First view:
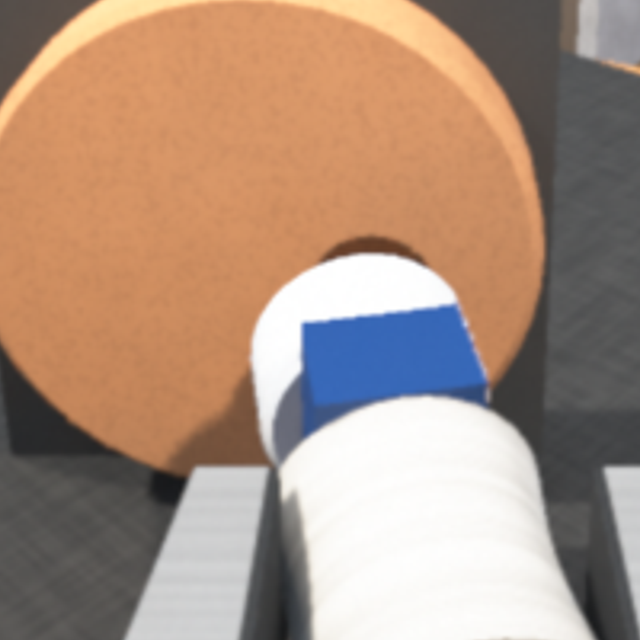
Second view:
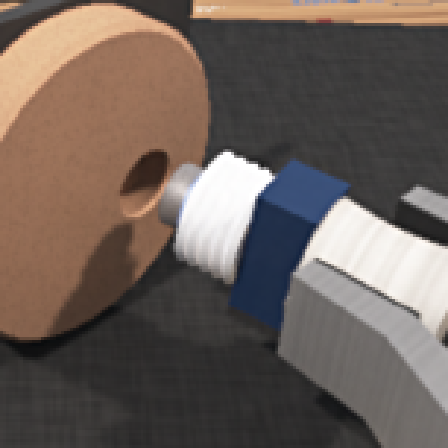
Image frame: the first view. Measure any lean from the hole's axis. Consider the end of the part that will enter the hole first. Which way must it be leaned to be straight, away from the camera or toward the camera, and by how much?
Away from the camera, 3°

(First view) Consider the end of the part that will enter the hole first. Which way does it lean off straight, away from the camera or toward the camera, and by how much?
Toward the camera, 3°

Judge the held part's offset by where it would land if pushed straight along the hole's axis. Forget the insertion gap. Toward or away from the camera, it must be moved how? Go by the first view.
Away from the camera

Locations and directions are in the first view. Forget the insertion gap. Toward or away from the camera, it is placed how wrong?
Too much toward the camera

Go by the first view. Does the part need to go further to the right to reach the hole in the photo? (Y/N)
Y

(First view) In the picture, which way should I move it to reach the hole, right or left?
right

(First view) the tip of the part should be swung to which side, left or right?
right
